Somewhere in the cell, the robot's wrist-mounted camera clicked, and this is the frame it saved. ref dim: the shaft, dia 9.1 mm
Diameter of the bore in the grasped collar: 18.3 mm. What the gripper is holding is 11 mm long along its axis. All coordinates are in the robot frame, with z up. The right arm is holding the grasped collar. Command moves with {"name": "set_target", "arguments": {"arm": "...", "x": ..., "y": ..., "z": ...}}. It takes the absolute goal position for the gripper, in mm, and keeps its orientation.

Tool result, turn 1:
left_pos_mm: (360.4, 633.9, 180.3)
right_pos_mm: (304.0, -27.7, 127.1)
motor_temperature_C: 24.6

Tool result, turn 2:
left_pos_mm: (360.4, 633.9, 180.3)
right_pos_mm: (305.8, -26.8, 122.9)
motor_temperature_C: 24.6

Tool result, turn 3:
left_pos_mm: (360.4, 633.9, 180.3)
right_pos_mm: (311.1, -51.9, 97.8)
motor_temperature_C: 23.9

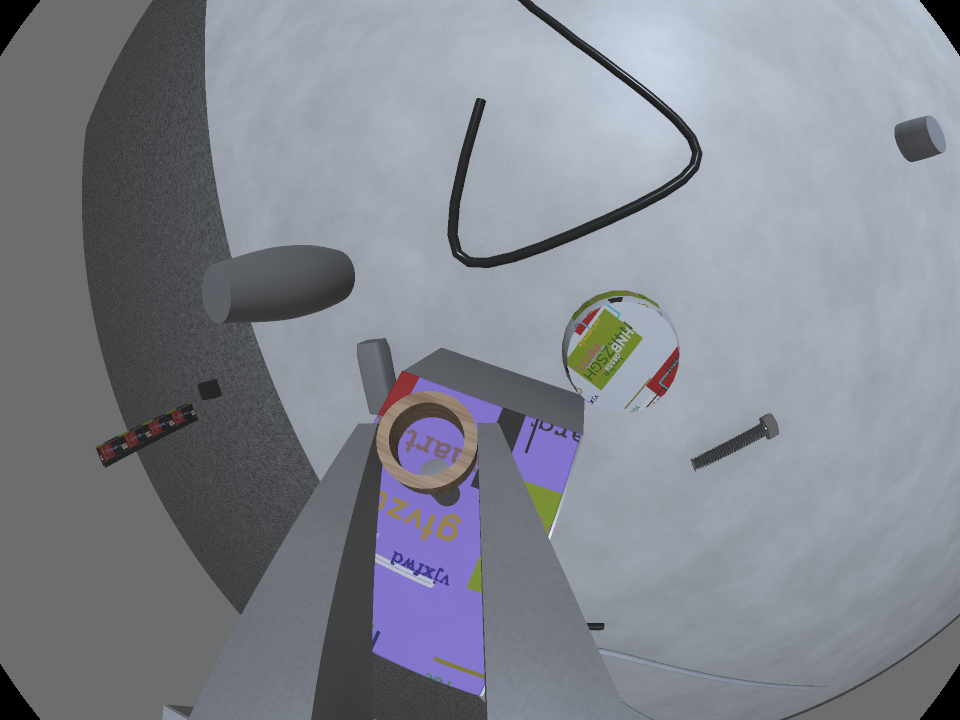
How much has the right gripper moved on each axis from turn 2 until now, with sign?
(5.3, -25.1, -25.1)
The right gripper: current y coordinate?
-51.9 mm
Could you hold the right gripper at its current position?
{"name": "set_target", "arguments": {"arm": "right", "x": 311.1, "y": -51.9, "z": 97.8}}
